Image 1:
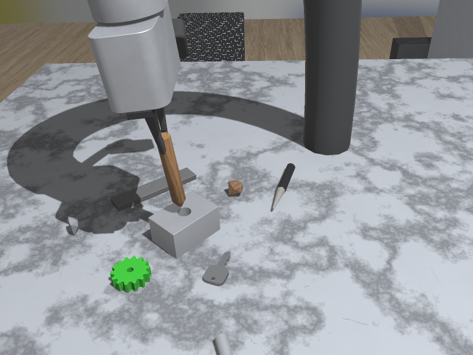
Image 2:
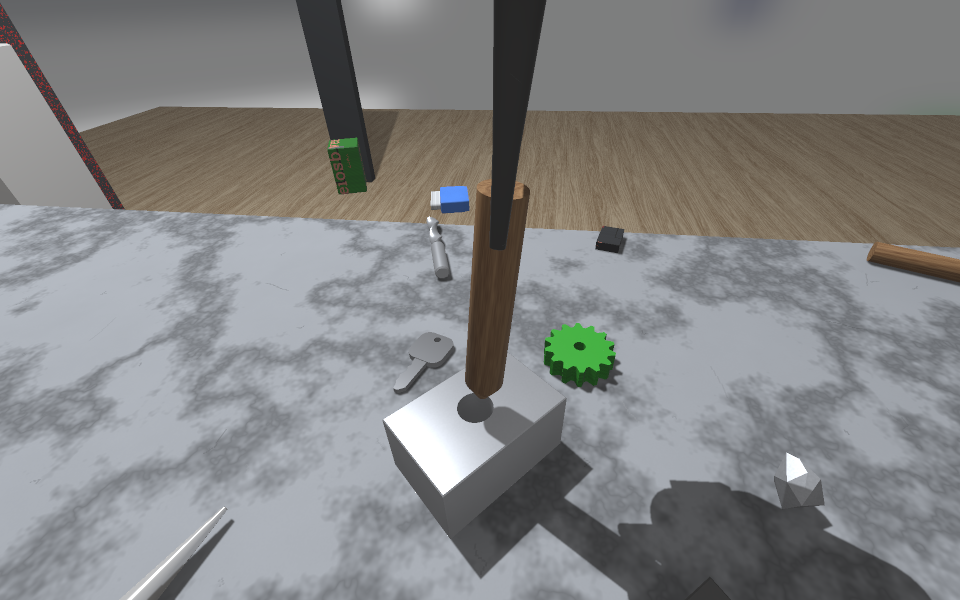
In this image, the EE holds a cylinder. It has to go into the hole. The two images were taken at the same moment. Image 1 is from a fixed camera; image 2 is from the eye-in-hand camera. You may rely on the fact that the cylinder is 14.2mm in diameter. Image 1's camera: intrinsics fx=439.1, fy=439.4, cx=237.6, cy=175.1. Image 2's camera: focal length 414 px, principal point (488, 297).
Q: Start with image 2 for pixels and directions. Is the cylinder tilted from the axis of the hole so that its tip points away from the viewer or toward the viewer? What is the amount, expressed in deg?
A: toward, 0.7°
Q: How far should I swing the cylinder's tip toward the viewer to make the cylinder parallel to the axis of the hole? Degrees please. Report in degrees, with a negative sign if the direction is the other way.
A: -0.7
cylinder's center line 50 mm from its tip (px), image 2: (493, 287)
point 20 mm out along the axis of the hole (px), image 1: (182, 196)
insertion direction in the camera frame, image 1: [0.03, 0.83, 0.56]
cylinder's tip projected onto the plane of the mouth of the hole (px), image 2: (483, 408)
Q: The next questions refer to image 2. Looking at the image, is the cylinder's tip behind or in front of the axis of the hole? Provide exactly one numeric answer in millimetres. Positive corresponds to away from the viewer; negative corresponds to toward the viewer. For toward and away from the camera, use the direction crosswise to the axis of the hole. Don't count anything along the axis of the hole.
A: -0.6
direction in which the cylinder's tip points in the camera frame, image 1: [0.12, 0.81, 0.58]
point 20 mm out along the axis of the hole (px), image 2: (473, 372)
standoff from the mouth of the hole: 8.0 mm
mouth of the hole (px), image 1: (184, 211)
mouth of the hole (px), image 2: (475, 407)
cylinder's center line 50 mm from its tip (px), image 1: (170, 165)
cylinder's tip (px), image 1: (180, 205)
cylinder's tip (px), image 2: (482, 394)
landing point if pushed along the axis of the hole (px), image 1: (181, 211)
